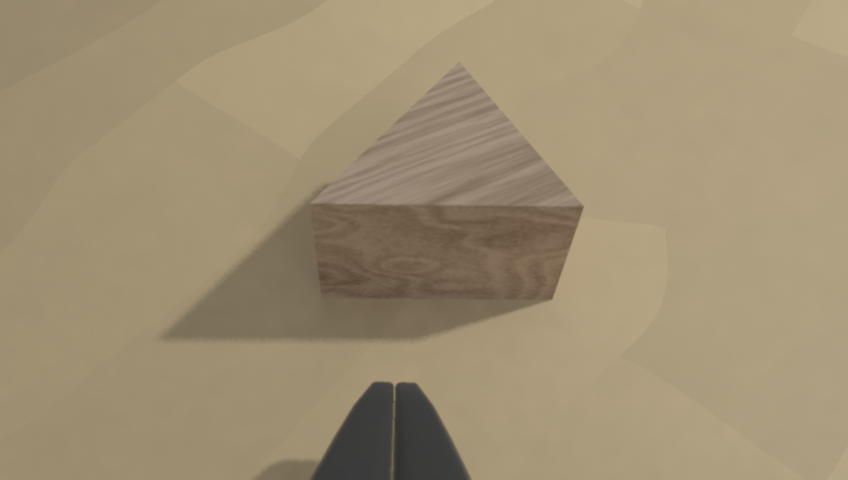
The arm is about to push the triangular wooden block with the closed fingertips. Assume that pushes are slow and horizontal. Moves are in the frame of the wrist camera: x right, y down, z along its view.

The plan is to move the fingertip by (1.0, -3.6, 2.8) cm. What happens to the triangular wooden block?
It slides along with almost no turn.
